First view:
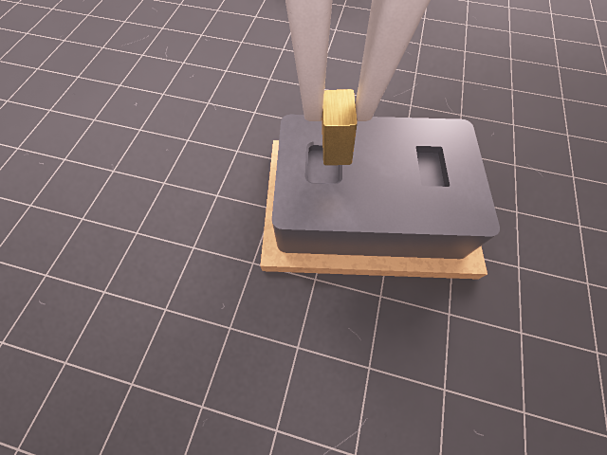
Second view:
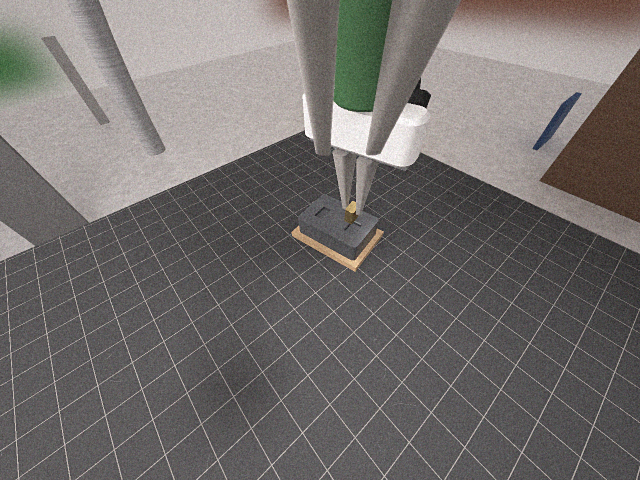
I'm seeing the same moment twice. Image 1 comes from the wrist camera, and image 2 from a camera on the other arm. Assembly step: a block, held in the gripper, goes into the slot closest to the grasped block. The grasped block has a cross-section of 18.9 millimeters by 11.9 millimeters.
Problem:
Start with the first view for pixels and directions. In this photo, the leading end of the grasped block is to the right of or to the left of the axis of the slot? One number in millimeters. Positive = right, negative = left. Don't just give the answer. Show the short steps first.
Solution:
Lower end at x=336, y=148, slot at x=323, y=162
Gap along the axis ≈ 12.8 mm
Pushed straight in, it lands at x=334, y=166
Its miss has a component of 10.6 px right
Scale that way ≈ 2.15 px/mm
Offset = 10.6 / 2.15 = 4.9 mm
Answer: 4.9
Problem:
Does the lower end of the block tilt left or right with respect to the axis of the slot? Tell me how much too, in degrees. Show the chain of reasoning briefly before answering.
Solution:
Lower end at x=336, y=148
20 mm back along its center line: x=338, y=110
If it were straight, that would be at x=341, y=112
The difference has a component of 3.1 px left
At about 2.71 px/mm, that's 3.1 / 2.71 = 1.1 mm
Its rear end leans asin(1.1 / 20) = 3° that way, so its lower end points right
Answer: 3° right
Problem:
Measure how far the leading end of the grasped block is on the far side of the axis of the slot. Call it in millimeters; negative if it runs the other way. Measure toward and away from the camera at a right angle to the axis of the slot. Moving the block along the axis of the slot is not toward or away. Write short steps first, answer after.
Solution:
The first view: lower end at x=336, y=148, slot at x=323, y=162
The second view: lower end at x=351, y=218, slot at x=352, y=227
Let g be the gap along the axis, d the offset away from the first view's camera, and s the offset to the right in the first view
s ≈ 4.9 mm
In the first view it looks 6.4 mm out along the axis: 0.6 g + 0.8 d - 0.02 s = 6.4
In the second view it looks 11.7 mm out along the axis: 0.69 g - 0.61 d + 0.39 s = 11.7
Solving: g = 12.8 mm, d = -1.5 mm
Answer: -1.5
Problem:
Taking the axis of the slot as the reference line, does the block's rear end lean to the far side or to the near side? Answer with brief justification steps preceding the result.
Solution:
Lower end at x=336, y=148
20 mm back along its center line: x=338, y=110
If it were straight, that would be at x=341, y=112
The difference has a component of 1.7 px to the far side
At about 2.0 px/mm, that's 1.7 / 2.0 = 0.8 mm
Its rear end leans asin(0.8 / 20) = 2° that way, so its lower end points to the near side
Answer: Far side
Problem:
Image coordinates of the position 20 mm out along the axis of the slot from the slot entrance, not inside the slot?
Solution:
x=326, y=132
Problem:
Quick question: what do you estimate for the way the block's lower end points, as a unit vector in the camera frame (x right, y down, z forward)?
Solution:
[0.05, 0.48, 0.88]
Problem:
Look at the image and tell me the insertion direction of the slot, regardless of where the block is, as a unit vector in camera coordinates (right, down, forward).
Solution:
[0.00, 0.44, 0.90]
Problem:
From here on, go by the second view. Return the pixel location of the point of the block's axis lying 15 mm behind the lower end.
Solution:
x=352, y=210
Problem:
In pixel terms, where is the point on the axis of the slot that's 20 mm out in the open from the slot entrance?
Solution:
x=354, y=216
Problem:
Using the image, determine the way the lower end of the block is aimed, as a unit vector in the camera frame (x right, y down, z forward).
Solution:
[0.01, 0.59, 0.81]
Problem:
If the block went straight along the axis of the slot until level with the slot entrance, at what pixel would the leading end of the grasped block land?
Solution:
x=350, y=225
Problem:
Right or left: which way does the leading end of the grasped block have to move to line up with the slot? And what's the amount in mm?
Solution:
3.3 mm right
